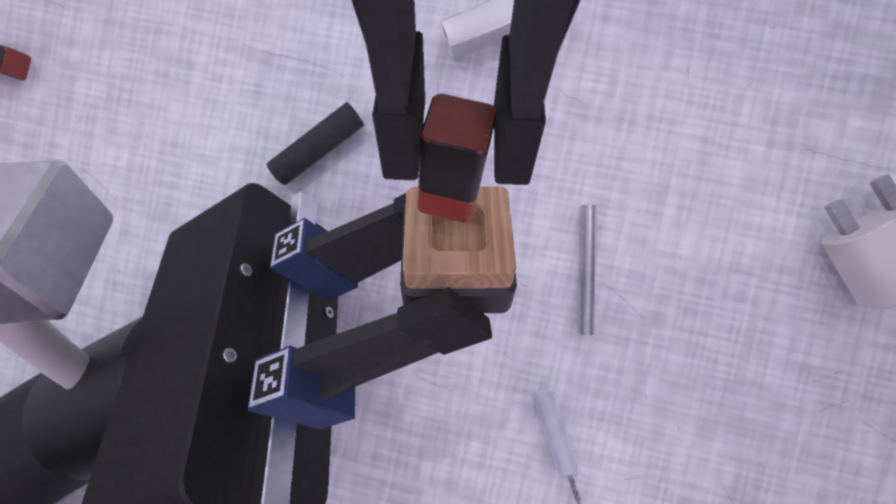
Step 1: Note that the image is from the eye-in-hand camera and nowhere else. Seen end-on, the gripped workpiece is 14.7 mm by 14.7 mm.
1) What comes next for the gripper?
Tilt the gripped workpiece's rear end 4° to the left and 4° away from the viewer, pivoting on its tip. Twist it 13° anticlockwise, as seen from its rear end. Shift the gripped workpiece 2.9 mm to the right. Then slide it straight in.

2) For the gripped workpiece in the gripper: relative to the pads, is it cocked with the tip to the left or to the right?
Left

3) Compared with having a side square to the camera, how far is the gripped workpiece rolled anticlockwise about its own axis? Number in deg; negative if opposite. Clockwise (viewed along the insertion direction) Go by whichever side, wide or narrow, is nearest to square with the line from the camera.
-6

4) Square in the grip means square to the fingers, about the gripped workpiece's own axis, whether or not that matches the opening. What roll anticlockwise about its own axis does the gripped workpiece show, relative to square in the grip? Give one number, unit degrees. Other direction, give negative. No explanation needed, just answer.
-10

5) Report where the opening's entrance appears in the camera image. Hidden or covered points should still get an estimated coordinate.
(458, 226)

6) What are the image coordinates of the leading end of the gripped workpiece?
(449, 196)

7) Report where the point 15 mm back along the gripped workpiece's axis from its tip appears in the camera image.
(454, 159)

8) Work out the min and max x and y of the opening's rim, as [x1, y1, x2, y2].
[431, 205, 487, 249]

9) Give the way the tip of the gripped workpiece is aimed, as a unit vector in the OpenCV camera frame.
[-0.08, 0.48, 0.88]

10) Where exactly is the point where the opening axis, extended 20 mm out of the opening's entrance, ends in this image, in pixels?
(460, 180)

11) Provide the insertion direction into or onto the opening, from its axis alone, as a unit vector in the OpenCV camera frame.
[-0.01, 0.54, 0.84]

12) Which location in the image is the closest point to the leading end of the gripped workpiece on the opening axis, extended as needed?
(460, 196)

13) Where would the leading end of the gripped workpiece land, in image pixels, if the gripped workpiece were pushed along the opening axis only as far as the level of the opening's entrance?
(448, 226)

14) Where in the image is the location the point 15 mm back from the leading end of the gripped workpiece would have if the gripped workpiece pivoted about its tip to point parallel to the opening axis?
(450, 155)
